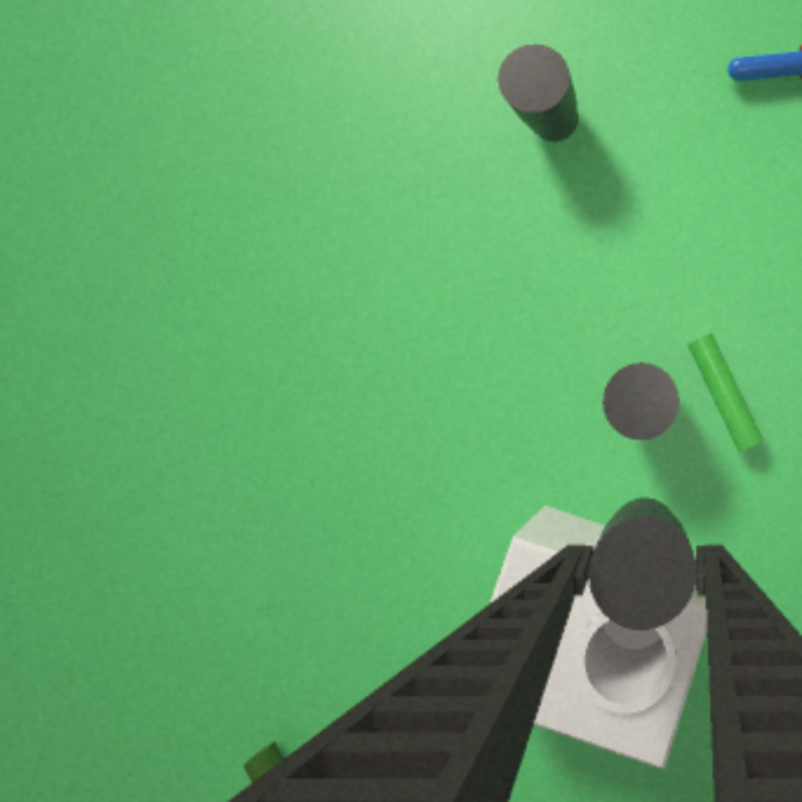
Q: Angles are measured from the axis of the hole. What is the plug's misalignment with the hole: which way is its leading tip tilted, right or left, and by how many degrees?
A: Left, 3 degrees
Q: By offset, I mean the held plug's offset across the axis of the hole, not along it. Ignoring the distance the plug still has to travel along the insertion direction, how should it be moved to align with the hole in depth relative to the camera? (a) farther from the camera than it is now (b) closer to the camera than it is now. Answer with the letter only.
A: a
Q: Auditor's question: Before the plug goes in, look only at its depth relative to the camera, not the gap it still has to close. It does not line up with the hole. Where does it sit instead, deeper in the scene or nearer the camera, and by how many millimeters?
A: Nearer the camera, 39.9 mm
